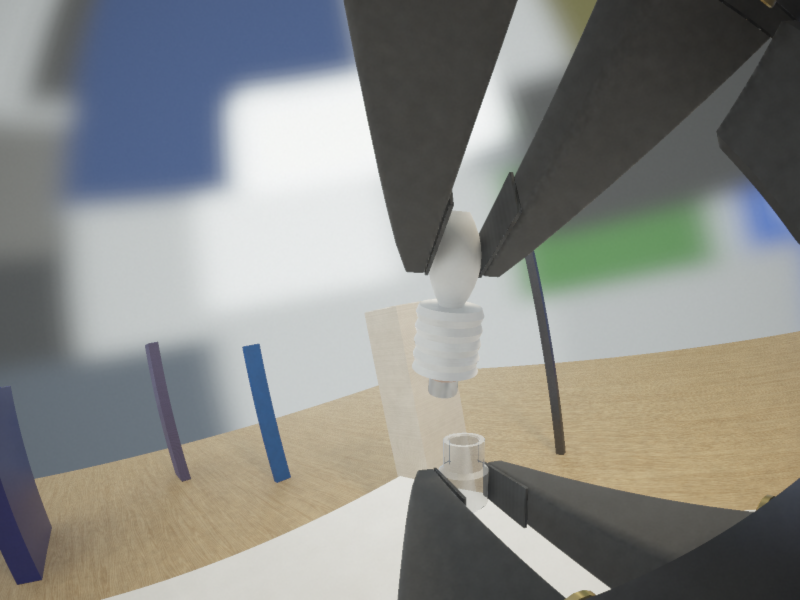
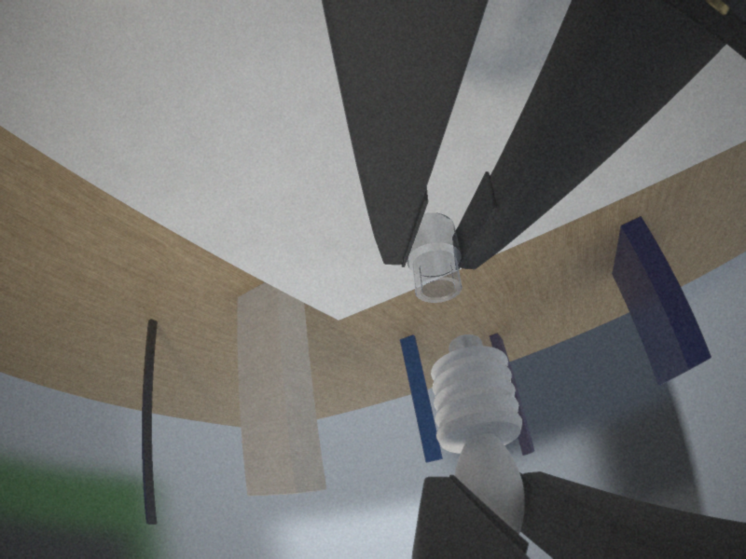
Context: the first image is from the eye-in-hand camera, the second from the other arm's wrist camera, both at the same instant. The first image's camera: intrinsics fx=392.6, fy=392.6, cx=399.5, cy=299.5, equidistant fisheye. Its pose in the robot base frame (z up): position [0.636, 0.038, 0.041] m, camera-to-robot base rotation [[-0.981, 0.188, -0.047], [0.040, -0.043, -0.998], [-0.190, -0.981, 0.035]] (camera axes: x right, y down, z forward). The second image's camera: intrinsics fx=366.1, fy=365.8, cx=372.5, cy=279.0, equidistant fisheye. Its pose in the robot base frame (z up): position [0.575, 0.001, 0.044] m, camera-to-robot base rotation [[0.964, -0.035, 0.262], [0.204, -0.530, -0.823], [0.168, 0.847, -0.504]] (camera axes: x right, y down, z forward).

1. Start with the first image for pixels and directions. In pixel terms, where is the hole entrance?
[463, 439]
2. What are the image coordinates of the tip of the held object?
[442, 392]
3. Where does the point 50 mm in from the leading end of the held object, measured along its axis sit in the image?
[457, 227]
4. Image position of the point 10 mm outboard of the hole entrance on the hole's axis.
[464, 409]
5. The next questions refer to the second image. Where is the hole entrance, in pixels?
[438, 290]
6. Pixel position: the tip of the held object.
[465, 344]
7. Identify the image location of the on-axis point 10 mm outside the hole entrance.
[442, 322]
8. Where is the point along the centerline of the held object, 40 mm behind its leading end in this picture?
[487, 490]
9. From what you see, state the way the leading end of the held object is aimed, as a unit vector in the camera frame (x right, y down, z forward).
[0.02, -0.67, 0.74]
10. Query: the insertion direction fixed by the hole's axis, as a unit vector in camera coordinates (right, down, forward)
[-0.02, -0.82, 0.57]
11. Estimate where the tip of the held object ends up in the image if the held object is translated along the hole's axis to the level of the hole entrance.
[457, 295]
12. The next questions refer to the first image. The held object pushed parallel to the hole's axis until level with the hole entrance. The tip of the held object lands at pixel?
[442, 439]
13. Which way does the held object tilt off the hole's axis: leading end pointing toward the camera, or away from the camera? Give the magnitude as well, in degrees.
Away, 11°
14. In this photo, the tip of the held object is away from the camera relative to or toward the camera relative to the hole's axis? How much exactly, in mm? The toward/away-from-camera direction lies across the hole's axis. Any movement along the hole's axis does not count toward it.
0 mm
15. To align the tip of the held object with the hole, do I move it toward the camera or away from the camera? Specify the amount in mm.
0 mm
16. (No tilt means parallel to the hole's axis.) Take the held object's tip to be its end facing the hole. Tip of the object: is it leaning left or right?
Left.
